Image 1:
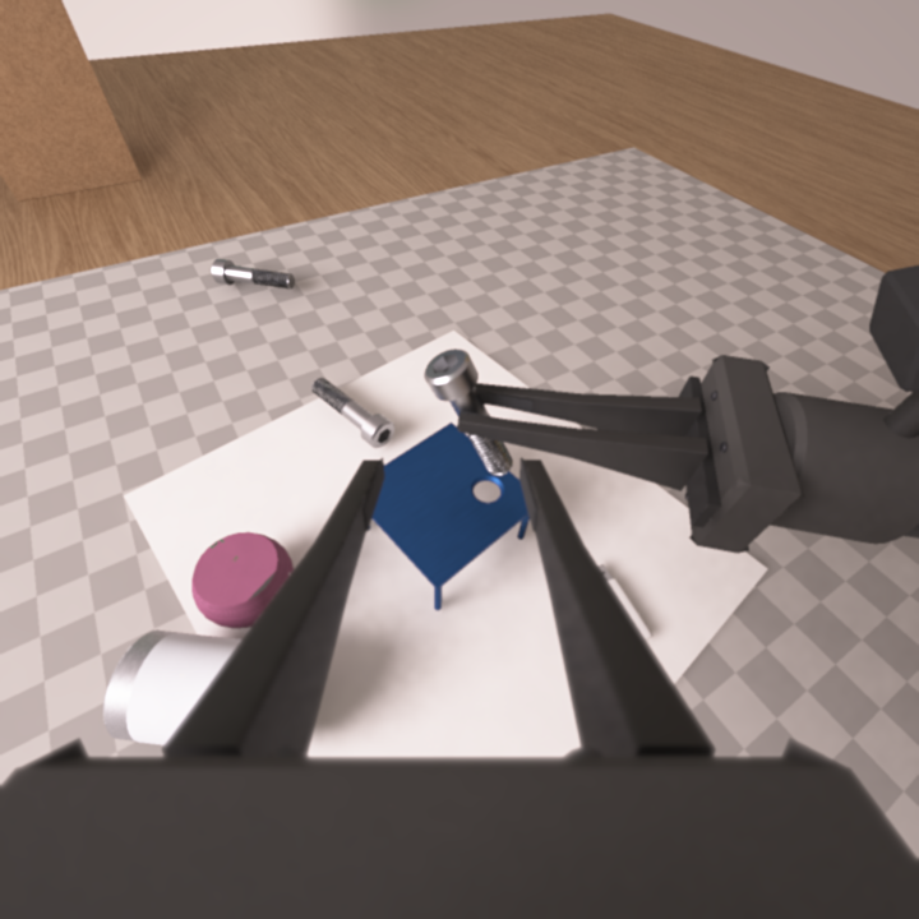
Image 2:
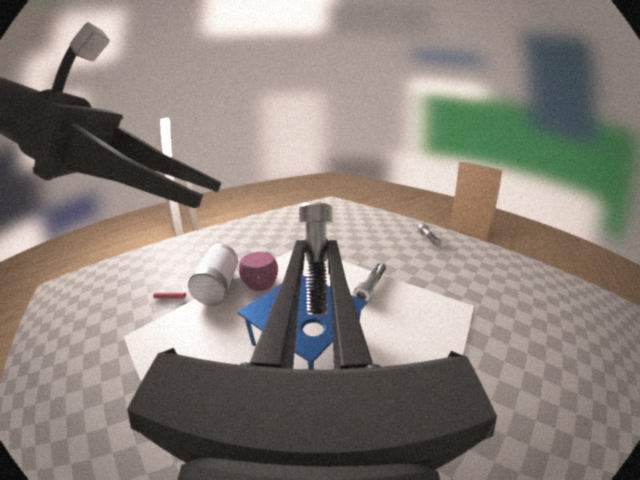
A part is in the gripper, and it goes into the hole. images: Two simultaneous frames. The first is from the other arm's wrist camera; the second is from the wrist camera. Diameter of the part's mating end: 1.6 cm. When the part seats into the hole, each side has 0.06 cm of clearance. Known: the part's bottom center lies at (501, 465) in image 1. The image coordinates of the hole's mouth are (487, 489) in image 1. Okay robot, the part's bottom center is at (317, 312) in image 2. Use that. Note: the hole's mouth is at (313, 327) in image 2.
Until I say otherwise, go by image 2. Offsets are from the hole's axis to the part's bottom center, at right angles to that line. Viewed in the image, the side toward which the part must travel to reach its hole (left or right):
Left

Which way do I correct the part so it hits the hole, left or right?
left

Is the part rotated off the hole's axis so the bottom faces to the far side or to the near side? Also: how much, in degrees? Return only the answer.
26 degrees to the near side

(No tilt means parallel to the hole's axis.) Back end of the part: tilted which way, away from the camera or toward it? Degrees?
Away from the camera, 26°

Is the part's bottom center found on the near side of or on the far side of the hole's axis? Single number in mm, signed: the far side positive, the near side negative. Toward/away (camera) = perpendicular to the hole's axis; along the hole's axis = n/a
-6

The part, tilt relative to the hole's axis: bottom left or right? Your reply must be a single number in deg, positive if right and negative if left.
0
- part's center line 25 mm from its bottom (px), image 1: (486, 438)
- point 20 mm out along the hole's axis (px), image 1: (490, 470)
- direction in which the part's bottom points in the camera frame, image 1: [0.40, 0.62, 0.68]
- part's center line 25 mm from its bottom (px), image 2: (316, 280)
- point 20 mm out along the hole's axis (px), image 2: (312, 309)
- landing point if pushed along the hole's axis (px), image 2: (317, 332)
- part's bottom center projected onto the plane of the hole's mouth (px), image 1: (497, 486)

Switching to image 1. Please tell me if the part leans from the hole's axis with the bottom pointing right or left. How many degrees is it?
26 degrees right

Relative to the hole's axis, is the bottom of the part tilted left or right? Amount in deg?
26 degrees right

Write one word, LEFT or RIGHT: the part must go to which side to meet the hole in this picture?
LEFT

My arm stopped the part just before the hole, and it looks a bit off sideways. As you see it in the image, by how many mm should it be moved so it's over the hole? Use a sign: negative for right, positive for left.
+6 mm
